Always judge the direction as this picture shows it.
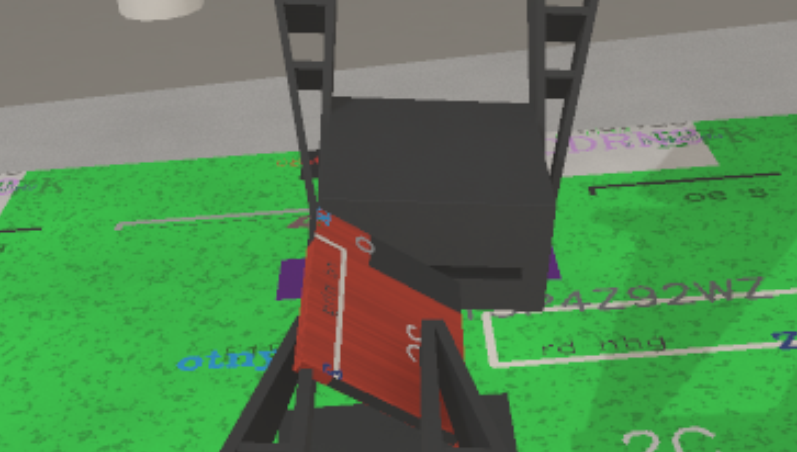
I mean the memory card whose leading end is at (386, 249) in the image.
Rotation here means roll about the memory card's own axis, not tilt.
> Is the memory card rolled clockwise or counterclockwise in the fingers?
Clockwise
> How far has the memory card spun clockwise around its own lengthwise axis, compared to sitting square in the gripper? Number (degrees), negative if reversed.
31
